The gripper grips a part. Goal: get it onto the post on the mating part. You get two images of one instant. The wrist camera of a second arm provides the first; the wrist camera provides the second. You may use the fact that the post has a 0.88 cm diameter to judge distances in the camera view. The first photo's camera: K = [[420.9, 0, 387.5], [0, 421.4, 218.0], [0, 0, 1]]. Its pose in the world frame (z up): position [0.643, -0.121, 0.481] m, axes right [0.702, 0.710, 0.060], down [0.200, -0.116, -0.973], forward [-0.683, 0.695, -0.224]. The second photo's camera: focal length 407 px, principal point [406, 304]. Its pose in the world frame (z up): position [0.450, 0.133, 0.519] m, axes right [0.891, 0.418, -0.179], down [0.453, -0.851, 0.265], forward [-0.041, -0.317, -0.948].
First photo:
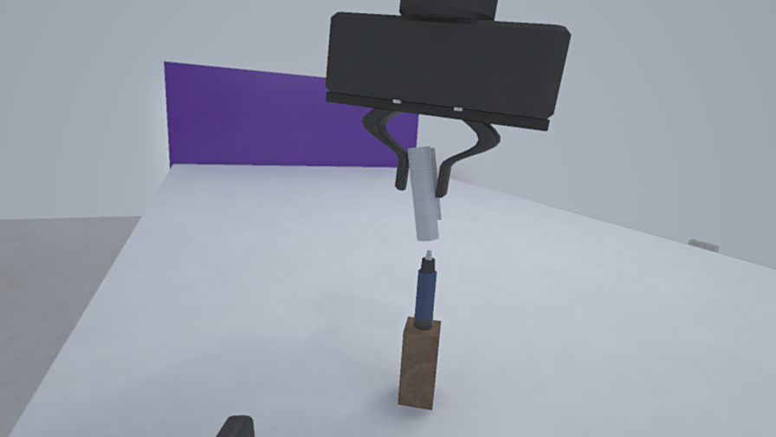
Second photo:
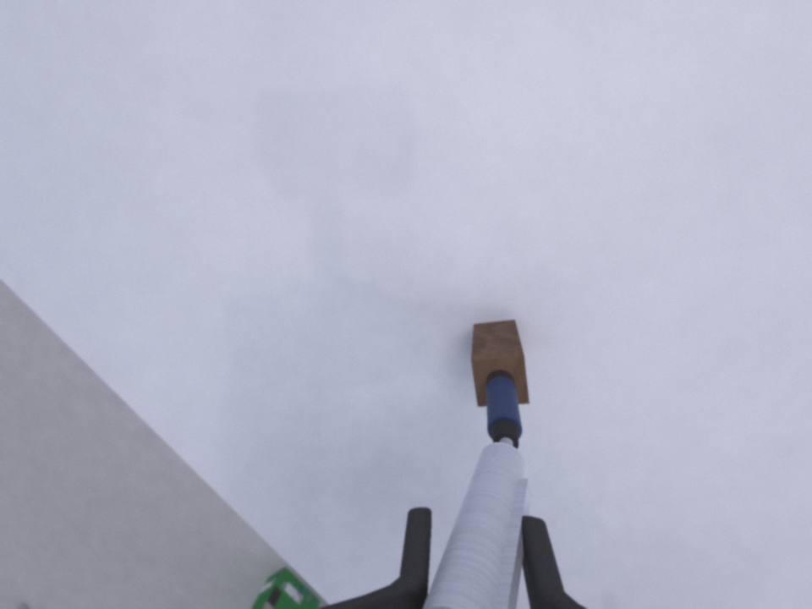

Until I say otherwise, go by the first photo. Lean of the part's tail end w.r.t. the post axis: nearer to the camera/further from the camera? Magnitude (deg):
further, 5°

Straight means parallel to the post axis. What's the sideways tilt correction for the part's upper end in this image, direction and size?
Right, 10°

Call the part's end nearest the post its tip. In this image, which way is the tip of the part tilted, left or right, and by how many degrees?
Right, 10 degrees

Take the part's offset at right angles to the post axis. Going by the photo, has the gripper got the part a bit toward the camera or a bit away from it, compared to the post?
A bit away from the camera, 2 mm.

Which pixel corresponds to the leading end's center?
[428, 239]

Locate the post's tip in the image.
[429, 250]

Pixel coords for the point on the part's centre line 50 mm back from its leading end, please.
[419, 154]

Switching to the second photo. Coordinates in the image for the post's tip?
[506, 453]

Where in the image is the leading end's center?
[502, 462]

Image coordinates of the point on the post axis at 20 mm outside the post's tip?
[511, 500]

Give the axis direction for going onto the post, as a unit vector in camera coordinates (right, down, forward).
[0.18, -0.27, 0.95]

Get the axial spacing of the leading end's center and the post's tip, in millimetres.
7 mm

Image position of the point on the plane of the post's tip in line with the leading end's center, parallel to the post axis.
[501, 449]

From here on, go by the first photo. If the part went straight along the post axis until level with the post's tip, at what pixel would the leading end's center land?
[427, 249]

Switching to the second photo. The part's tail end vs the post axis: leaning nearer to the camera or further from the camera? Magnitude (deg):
nearer, 4°

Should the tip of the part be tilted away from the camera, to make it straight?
No

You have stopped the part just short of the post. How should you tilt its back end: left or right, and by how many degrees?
Right, 11°
